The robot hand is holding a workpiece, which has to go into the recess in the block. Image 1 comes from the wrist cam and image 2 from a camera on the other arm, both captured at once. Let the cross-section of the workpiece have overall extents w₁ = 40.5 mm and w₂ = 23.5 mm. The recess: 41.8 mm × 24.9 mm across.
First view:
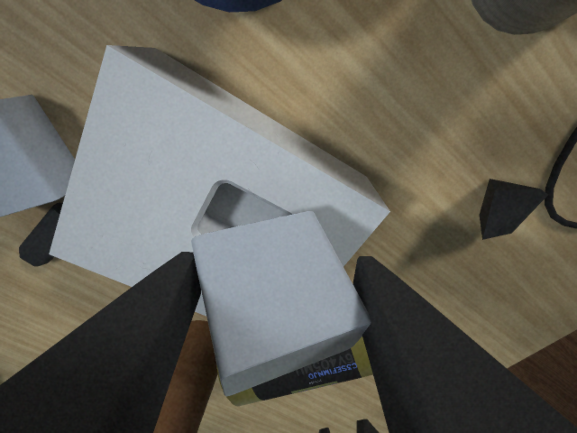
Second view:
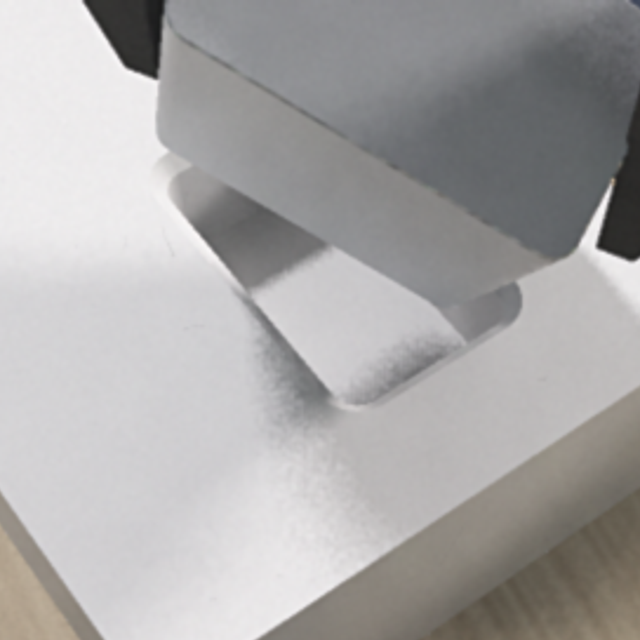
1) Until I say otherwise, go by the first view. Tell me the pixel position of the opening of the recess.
(256, 233)
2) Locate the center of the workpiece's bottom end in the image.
(255, 243)
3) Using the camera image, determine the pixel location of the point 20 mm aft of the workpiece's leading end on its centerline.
(274, 295)
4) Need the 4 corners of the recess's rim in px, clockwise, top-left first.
(221, 181), (319, 233), (286, 277), (193, 233)
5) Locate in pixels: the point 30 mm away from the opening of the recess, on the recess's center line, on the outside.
(248, 286)
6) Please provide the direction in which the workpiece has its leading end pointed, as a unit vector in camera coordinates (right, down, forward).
[-0.35, -0.74, 0.57]
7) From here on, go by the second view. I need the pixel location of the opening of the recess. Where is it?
(332, 237)
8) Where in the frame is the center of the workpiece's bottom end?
(352, 140)
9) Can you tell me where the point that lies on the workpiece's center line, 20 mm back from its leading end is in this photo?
(386, 92)
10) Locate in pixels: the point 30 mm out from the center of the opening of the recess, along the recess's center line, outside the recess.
(330, 46)
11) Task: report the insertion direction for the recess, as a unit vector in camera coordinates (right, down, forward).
[-0.04, 0.42, 0.91]
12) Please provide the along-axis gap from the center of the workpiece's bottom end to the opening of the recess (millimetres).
13.0 mm
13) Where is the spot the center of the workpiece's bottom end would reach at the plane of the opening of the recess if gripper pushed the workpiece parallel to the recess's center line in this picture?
(351, 215)
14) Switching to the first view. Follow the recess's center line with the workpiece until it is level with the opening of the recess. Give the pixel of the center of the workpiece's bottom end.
(258, 224)
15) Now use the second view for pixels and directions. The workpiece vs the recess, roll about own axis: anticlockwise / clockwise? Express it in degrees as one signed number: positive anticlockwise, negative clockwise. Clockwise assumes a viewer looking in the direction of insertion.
29
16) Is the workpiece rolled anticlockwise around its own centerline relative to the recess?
yes
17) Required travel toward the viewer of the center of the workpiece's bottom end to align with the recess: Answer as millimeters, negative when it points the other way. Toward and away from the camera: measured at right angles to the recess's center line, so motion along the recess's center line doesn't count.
3.5
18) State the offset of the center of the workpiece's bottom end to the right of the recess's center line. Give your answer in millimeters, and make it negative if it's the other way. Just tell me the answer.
2.4
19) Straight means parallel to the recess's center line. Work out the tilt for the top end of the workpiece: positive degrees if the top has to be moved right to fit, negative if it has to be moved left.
-9°
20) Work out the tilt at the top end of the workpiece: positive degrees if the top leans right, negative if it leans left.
+9°
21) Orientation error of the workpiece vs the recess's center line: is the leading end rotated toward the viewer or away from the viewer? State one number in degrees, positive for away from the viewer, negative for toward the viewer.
30
